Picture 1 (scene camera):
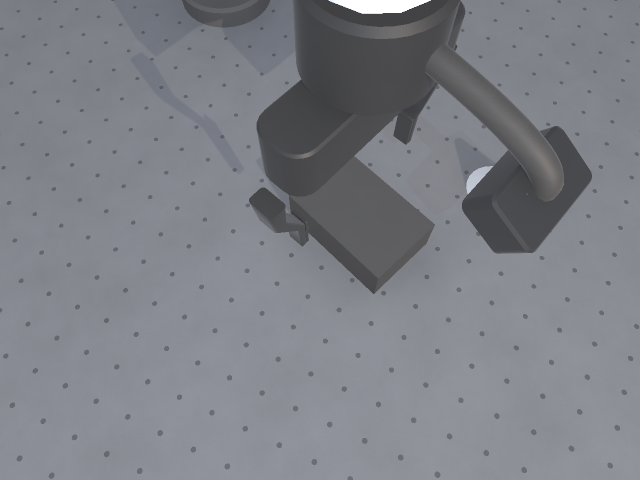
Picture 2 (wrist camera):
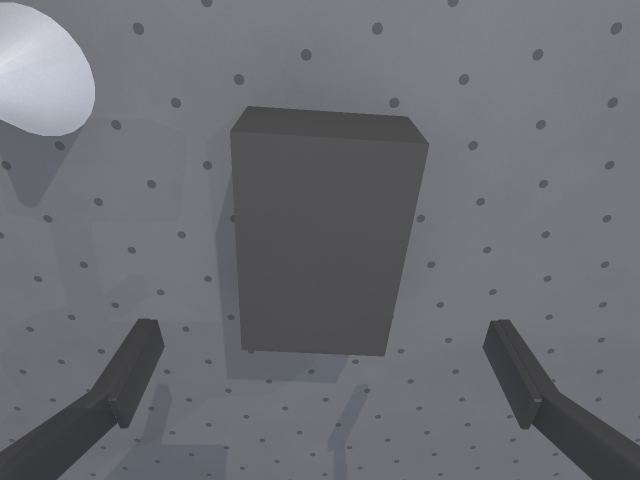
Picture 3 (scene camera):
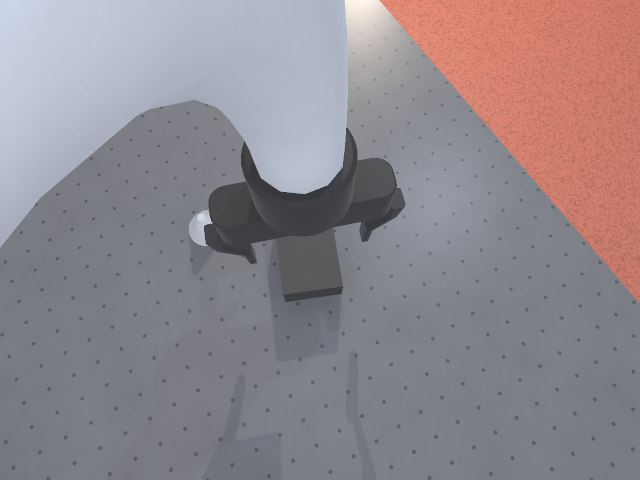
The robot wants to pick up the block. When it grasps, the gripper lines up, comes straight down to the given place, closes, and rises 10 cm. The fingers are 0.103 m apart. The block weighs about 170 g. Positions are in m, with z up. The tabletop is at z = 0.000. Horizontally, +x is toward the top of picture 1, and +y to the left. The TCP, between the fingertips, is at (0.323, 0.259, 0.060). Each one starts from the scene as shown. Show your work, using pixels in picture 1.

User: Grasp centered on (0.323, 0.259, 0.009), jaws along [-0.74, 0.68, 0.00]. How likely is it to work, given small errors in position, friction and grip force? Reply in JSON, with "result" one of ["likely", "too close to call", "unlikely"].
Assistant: Open fingertips: (304, 263) and (390, 177)
Their height above the table: 0.009 m
Way in: clear.
The fingers overlap it by 0.025 m from their tips.
Width at the pads: 0.060 m
Once gripped, the pads press on it head-on.
Weight: about 170 g
Center of mass: (359, 220), 0.009 m horizontally from the middle of where it's gripped
The pads can hold that.
Answer: {"result": "likely"}

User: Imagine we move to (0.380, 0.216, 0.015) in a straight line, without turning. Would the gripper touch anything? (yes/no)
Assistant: Path of the gripper's tip: (353, 185) to (400, 154)
Height above the table: 0.060 m to 0.015 m
After 0.049 m, a finger hits the block at (342, 215).
Answer: yes
